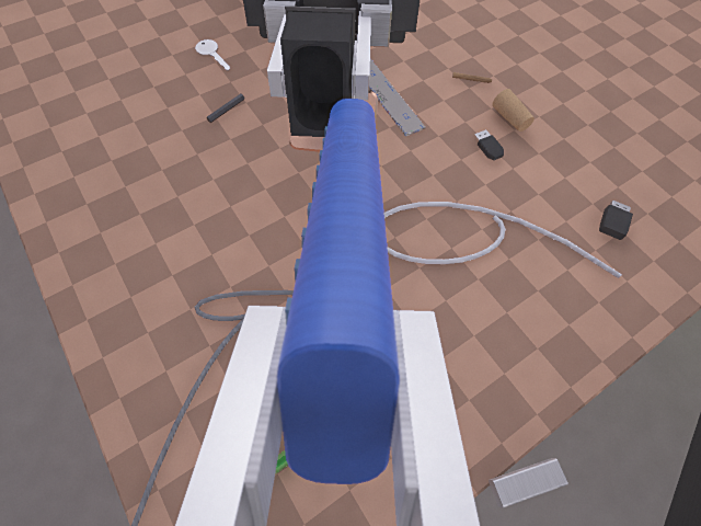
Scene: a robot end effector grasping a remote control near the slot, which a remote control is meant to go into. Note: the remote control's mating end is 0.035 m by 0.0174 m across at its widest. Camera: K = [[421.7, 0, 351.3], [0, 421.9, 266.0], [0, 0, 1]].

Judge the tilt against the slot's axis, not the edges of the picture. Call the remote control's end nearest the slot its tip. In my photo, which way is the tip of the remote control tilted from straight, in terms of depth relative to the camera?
Away from the camera
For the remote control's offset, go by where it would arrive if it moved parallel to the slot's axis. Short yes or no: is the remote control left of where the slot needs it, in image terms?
No
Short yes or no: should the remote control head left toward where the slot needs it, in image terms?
Yes
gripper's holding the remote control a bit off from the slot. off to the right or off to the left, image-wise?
to the right
